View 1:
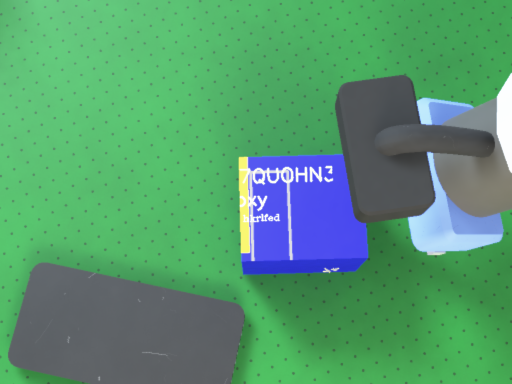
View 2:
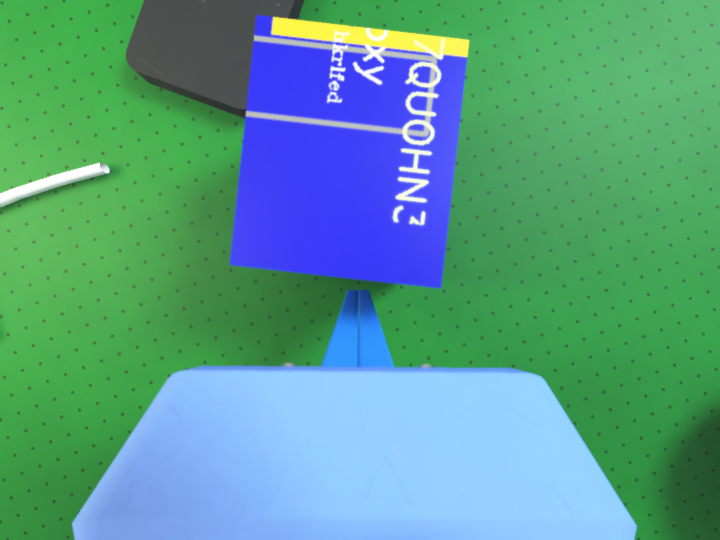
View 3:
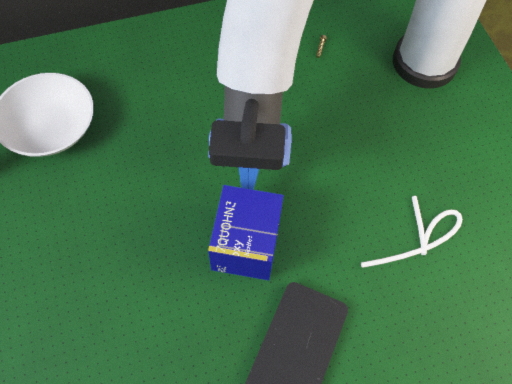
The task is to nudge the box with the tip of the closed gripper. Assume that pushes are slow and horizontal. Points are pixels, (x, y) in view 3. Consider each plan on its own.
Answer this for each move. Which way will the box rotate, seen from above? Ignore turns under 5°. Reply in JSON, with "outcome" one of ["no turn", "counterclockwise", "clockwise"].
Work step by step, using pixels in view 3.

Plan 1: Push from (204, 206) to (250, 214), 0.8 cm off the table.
Center of mass: (246, 233)
Looking along the push, its line passes 3.5 cm left of the center of mass.
Pushing on the left turns it clockwise.
Answer: {"outcome": "clockwise"}

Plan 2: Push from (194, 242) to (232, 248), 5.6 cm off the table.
Center of mass: (246, 233)
Looking along the push, its line passes 3.0 cm right of the center of mass.
Pushing on the right turns it counterclockwise.
Answer: {"outcome": "counterclockwise"}

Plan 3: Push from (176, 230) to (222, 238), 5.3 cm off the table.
Center of mass: (246, 233)
Looking along the push, its line passes 2.0 cm right of the center of mass.
Pushing on the right turns it counterclockwise.
Answer: {"outcome": "counterclockwise"}
